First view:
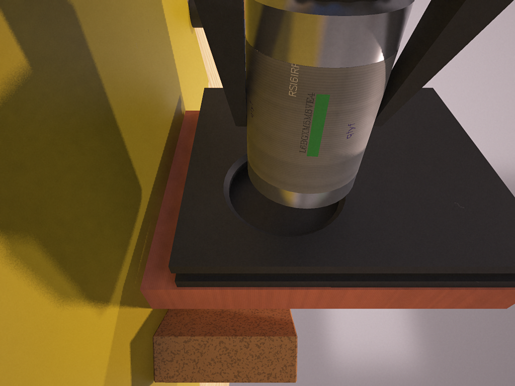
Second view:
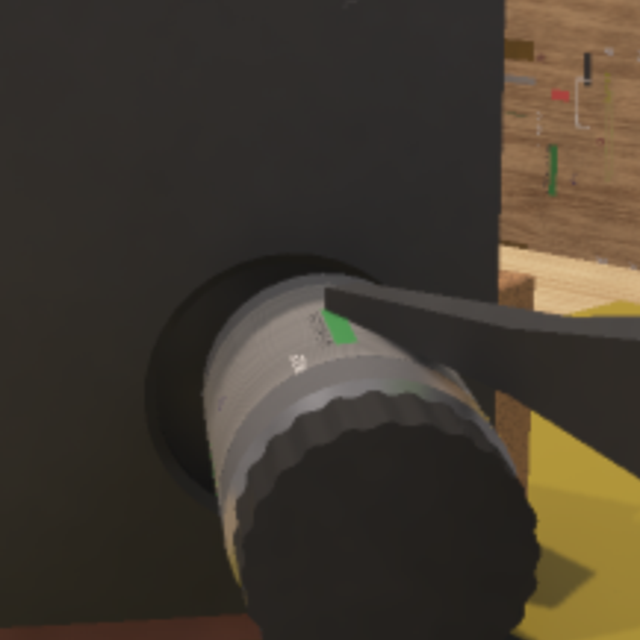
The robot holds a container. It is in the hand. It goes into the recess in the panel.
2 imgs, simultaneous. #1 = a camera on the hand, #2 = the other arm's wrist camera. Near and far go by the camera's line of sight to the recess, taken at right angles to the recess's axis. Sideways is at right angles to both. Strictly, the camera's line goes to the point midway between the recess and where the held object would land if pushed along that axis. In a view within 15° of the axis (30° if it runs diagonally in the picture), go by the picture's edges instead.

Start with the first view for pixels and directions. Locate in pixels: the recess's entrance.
(284, 185)

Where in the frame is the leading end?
(300, 172)

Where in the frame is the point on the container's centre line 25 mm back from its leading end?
(309, 112)

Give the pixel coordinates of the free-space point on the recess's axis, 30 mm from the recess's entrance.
(291, 122)

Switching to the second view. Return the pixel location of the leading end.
(321, 386)

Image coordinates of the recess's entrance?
(289, 395)

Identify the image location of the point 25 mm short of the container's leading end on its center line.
(341, 438)

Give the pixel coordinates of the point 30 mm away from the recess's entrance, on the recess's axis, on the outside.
(317, 455)

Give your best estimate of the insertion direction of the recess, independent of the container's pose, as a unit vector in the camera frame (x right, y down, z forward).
[-0.24, -0.24, 0.94]

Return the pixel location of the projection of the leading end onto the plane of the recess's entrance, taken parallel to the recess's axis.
(311, 367)

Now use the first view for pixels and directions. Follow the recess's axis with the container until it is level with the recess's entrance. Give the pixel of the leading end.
(296, 192)

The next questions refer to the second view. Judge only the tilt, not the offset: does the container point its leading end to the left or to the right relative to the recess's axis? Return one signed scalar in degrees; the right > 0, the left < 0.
2

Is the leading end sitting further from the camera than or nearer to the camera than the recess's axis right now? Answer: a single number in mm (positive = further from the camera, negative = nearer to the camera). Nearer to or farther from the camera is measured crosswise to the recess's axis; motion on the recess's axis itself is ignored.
-3

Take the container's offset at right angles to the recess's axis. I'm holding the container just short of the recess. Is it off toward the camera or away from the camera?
It's off toward the camera.

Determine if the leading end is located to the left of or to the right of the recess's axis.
Right

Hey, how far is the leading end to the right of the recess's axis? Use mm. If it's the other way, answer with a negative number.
5

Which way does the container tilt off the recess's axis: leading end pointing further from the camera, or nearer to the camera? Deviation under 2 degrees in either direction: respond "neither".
neither

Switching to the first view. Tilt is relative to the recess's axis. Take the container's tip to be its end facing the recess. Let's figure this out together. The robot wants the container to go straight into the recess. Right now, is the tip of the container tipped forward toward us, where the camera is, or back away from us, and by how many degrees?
Forward toward us, 2 degrees.

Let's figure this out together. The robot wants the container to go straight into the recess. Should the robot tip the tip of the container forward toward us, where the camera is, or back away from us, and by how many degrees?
Back away from us, 2 degrees.
